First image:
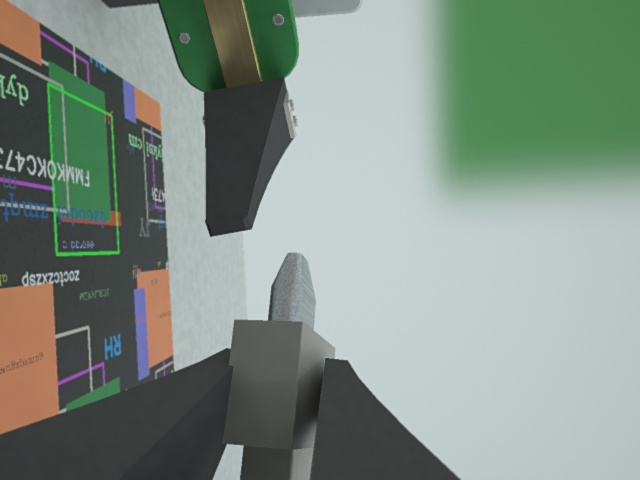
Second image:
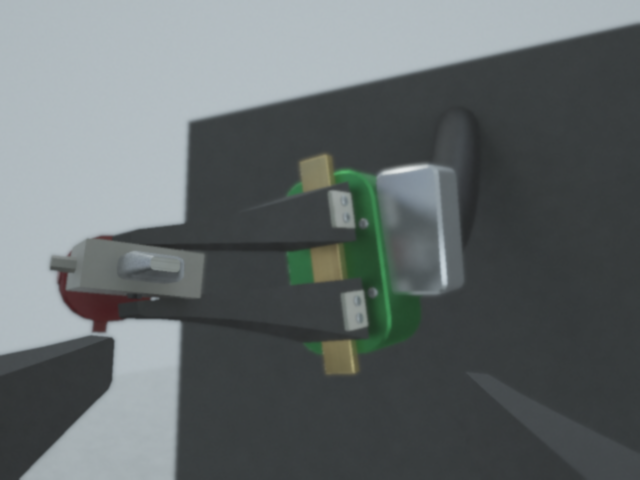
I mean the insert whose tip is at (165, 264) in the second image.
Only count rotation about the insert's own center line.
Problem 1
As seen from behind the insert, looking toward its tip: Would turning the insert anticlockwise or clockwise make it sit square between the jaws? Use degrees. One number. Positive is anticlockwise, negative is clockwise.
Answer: -11.4

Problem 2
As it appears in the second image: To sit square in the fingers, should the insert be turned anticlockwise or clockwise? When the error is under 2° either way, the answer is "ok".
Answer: anticlockwise

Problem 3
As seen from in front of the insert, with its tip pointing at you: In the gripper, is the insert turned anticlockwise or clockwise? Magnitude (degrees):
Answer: clockwise, 11.4°
